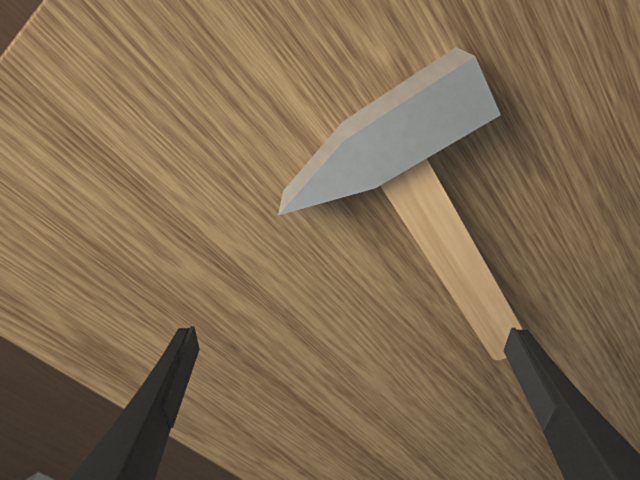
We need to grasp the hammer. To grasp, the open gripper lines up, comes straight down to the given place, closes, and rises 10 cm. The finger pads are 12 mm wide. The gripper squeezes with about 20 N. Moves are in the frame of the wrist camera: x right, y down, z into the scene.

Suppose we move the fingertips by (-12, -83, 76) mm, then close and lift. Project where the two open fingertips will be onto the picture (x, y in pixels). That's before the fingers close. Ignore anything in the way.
(218, 149) and (420, 150)

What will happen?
A finger hits the hammer on the way in.
